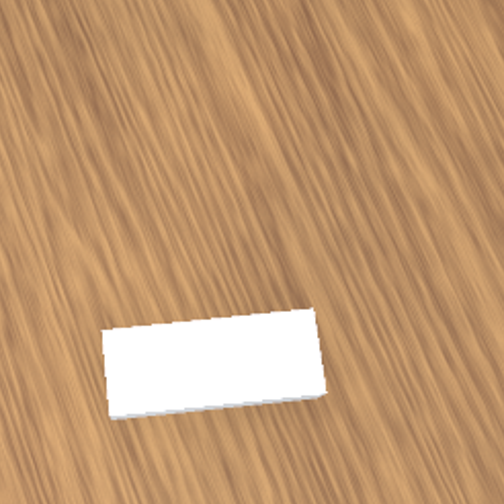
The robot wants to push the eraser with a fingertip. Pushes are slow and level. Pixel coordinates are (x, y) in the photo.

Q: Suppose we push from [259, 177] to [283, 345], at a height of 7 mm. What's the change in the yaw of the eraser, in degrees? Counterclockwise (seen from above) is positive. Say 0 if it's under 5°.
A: -17
